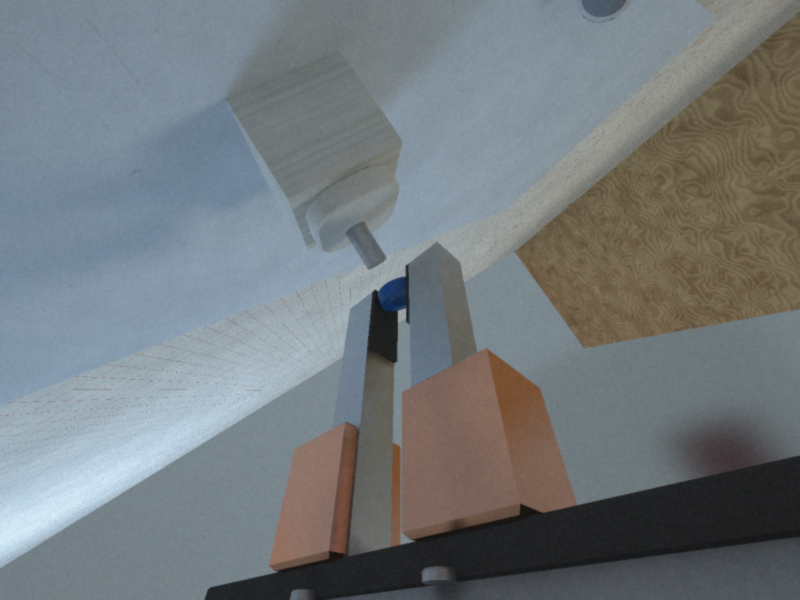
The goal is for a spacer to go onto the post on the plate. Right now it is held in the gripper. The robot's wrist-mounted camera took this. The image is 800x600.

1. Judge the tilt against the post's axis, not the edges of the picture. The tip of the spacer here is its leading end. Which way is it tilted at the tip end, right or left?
right
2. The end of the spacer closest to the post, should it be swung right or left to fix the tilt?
It should be swung left.
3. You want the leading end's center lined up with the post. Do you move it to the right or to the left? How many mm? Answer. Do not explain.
1.7 mm left
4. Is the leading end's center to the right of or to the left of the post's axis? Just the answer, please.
Right
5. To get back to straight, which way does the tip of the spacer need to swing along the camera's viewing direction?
Toward the camera
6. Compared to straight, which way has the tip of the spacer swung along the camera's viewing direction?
Away from the camera
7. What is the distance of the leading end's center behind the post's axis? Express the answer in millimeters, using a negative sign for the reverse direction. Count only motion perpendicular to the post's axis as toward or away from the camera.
-0.8
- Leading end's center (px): (398, 287)
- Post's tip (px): (377, 263)
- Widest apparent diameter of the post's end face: 22 px
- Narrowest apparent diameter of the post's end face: 4 px
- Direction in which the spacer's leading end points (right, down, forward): [-0.32, -0.85, 0.41]
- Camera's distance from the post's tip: 12.2 cm
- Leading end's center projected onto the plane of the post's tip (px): (381, 260)
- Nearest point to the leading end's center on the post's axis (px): (394, 290)
